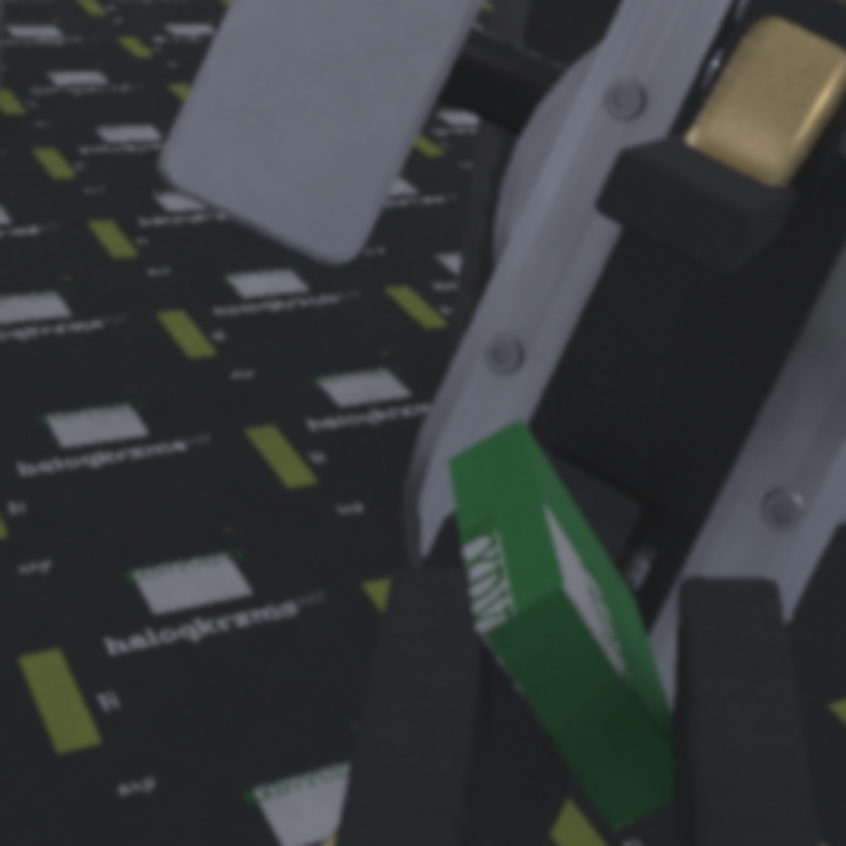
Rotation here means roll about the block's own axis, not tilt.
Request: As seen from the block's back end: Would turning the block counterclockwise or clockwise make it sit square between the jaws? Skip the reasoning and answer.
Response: clockwise
